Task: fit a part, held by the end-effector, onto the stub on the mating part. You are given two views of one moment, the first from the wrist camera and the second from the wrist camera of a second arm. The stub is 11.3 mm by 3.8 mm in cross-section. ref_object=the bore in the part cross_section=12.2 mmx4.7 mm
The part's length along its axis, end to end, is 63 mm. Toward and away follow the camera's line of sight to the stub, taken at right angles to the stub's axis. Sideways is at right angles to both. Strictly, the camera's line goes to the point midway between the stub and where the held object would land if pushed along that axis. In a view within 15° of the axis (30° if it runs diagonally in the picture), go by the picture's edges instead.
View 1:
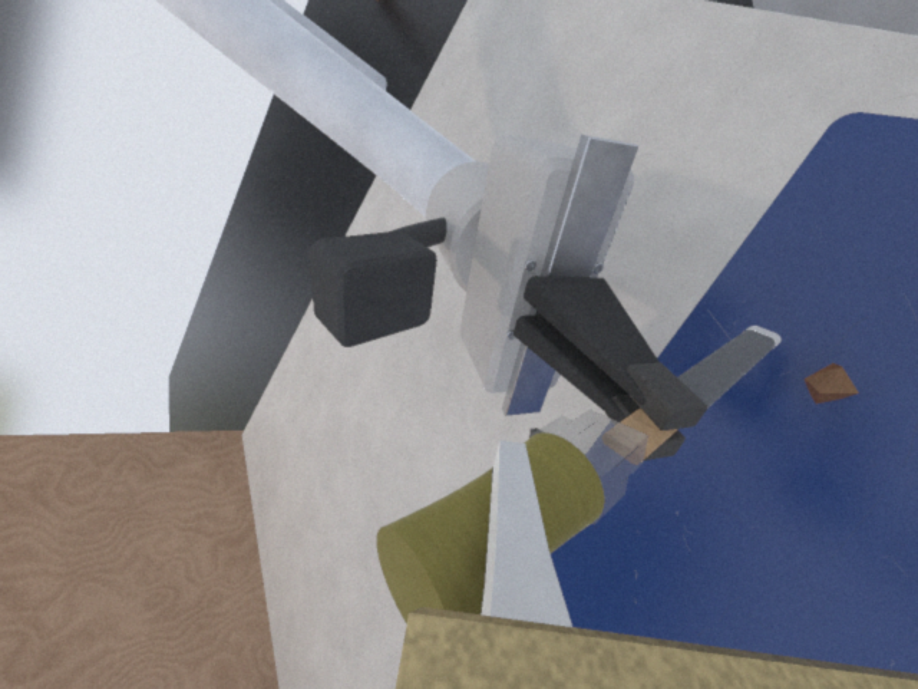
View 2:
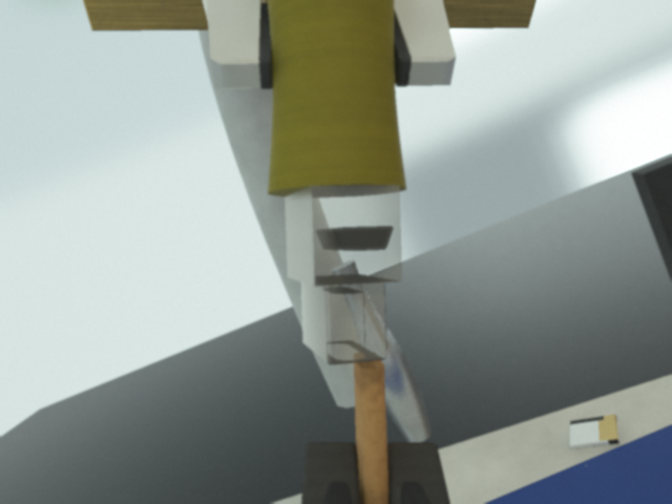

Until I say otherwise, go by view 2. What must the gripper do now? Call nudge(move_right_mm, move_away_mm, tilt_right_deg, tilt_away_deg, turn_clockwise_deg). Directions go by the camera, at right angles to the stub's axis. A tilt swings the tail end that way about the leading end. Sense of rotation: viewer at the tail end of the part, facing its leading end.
nudge(4.0, 2.4, 0, -1, 11)
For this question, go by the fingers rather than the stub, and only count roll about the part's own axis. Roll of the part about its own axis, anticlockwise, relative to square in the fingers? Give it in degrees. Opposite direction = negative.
11
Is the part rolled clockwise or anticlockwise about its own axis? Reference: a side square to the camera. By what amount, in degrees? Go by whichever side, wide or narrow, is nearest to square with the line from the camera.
Anticlockwise, 16°
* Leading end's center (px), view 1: (615, 435)
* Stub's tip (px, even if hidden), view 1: (620, 448)
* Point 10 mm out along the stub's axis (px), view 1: (600, 464)
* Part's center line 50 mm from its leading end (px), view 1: (471, 545)
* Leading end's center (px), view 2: (341, 351)
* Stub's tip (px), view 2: (368, 359)
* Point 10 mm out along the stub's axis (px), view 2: (366, 295)
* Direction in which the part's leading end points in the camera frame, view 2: [0.03, 1.00, 0.03]
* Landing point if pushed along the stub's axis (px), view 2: (342, 364)
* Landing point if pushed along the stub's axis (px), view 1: (619, 432)
